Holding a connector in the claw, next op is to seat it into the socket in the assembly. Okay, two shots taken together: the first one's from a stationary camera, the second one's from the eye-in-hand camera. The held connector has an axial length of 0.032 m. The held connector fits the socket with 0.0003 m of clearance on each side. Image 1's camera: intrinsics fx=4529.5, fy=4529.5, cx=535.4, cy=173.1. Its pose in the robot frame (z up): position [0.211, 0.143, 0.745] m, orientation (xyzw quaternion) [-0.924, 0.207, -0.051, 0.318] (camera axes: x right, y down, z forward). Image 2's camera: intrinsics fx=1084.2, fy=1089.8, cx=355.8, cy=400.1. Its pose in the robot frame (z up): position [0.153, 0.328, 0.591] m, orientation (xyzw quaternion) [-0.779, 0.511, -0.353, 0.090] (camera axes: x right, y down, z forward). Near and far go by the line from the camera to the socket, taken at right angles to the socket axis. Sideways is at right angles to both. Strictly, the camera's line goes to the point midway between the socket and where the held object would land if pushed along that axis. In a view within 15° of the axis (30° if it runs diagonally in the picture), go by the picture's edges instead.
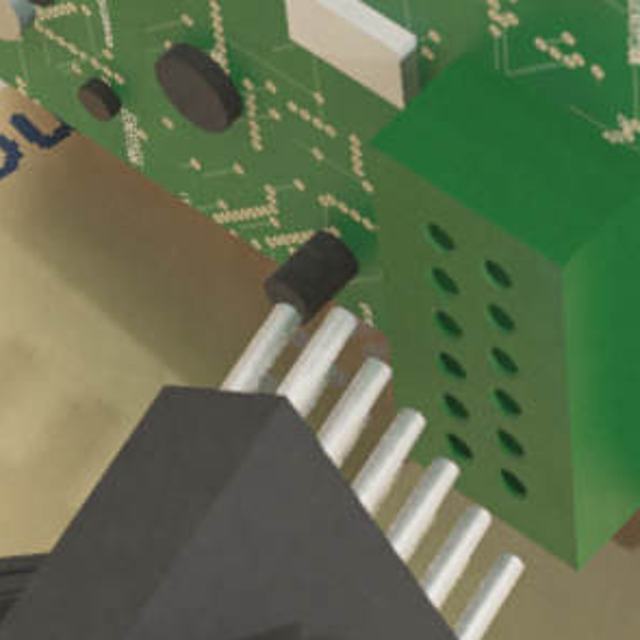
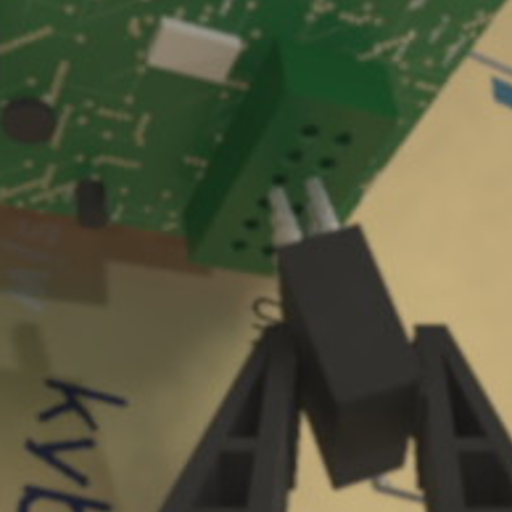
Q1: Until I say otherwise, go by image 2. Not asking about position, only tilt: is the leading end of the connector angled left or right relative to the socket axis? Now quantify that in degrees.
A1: left, 10°

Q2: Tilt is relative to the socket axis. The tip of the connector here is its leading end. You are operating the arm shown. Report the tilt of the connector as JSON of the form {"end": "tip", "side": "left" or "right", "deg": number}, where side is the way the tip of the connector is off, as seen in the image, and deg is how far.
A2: {"end": "tip", "side": "left", "deg": 10}

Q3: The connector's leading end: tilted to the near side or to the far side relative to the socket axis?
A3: near side

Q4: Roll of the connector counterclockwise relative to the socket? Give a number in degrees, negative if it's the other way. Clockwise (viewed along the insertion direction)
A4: 27

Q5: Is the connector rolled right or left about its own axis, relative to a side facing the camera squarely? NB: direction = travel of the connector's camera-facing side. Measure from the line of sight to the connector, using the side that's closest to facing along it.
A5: right

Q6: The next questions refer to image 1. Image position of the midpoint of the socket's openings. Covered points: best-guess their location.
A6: (476, 365)

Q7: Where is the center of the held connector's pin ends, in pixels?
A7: (401, 439)

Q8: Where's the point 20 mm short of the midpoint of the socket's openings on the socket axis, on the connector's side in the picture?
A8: (288, 554)

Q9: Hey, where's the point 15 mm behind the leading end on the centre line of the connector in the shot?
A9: (295, 604)

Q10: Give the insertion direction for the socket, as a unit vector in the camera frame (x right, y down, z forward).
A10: [0.64, -0.63, 0.45]

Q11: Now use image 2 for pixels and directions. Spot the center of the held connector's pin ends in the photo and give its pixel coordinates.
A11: (295, 240)

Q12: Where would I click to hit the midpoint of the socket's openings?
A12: (287, 196)

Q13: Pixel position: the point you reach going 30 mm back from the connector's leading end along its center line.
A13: (369, 425)

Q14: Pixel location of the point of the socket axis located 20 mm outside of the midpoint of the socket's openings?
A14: (308, 309)

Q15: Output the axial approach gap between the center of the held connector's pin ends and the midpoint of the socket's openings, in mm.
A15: 8 mm

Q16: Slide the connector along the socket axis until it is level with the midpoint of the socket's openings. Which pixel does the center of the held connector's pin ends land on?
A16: (287, 196)

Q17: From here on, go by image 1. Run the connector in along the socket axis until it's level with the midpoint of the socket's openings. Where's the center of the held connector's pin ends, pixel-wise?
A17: (476, 365)
